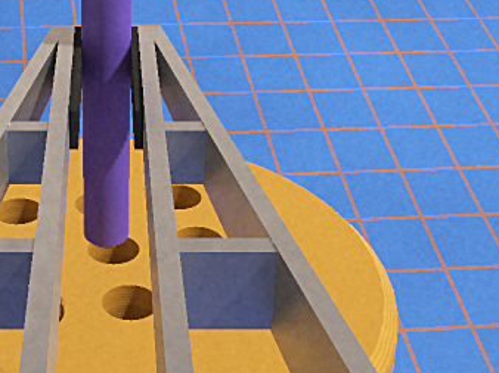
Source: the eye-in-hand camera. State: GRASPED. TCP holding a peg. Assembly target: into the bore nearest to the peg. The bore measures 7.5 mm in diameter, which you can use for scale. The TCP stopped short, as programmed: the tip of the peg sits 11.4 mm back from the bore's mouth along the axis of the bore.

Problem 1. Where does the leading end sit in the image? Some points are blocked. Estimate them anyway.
(106, 239)
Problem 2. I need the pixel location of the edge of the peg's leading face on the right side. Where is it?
(121, 239)
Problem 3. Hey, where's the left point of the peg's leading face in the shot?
(90, 238)
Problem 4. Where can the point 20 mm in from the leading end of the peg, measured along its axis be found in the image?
(106, 96)
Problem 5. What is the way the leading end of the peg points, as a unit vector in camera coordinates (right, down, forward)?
[0.00, 0.92, 0.39]
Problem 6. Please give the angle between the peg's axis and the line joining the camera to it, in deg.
55
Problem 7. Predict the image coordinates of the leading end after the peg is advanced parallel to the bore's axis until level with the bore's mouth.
(106, 314)
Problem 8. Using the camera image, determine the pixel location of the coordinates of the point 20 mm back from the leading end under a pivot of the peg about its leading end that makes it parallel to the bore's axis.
(106, 93)
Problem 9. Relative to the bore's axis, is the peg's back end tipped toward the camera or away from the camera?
toward
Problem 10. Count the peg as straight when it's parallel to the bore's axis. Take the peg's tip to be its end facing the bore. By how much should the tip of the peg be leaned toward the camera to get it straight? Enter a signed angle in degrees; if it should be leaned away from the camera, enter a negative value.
2°
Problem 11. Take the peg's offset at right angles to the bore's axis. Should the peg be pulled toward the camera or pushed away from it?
pushed
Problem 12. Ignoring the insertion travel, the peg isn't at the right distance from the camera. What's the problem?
It's too close to the camera.
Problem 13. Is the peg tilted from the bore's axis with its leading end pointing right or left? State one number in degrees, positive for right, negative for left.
0
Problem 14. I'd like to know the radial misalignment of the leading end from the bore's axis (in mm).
4.1
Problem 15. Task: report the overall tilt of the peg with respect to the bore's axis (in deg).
2
